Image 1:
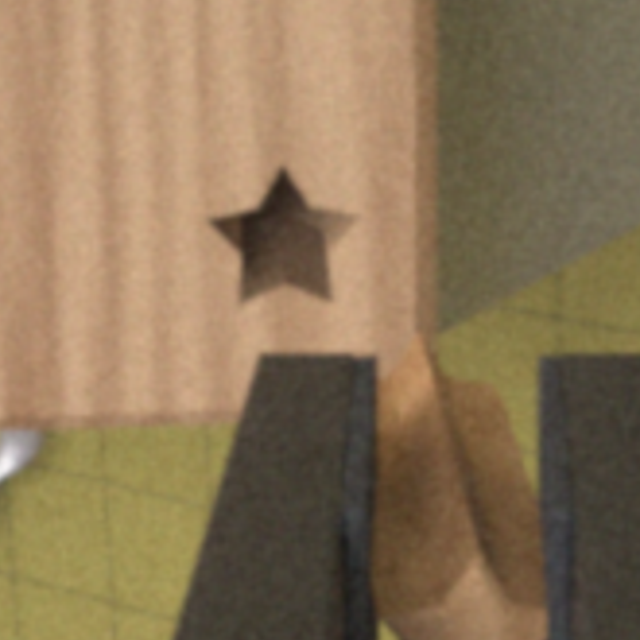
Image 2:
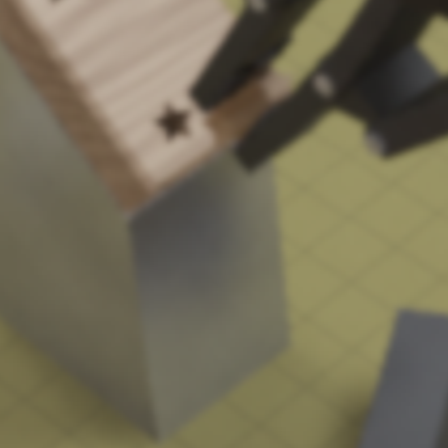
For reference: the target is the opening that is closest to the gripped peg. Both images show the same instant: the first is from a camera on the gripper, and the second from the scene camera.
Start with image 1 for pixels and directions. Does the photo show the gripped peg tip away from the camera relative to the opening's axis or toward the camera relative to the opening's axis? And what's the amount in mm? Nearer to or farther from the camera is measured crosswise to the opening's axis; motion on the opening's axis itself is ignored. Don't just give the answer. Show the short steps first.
Image 1: leading end at [416, 408], opening at [284, 242]
Image 2: leading end at [221, 125], opening at [174, 122]
Let g be the gap along the axis, d the offset away from image 1's camera, and s the offset to the right in image 1
s ≈ 6.9 mm
In image 1 it looks 10.8 mm out along the axis: 0.32 g + 0.94 d - 0.05 s = 10.8
In image 2 it looks 7.3 mm out along the axis: 0.44 g - 0.9 d + 0.03 s = 7.3
Solving: g = 23.8 mm, d = 3.8 mm
So: 3.8 mm away
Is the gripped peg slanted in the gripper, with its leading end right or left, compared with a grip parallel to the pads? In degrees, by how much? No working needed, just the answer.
6° left
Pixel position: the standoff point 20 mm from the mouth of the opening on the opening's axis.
[293, 346]
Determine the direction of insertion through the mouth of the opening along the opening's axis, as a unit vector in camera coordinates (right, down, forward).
[-0.09, -0.32, 0.94]
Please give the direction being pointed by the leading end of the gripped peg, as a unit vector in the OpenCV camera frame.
[-0.11, -0.32, 0.94]
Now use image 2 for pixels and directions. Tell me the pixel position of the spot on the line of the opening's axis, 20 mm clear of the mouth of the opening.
[205, 96]
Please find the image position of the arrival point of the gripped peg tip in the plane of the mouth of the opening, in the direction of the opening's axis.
[183, 155]
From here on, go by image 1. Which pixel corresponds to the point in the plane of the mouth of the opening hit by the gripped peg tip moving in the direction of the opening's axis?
[390, 278]
